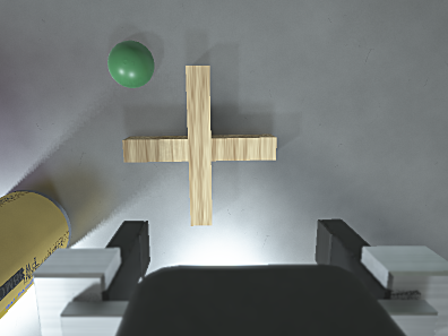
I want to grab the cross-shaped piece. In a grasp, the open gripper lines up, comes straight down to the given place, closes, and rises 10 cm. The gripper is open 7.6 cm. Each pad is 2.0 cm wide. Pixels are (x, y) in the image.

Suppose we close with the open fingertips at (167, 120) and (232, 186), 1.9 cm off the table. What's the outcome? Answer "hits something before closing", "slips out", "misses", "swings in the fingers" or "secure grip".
secure grip
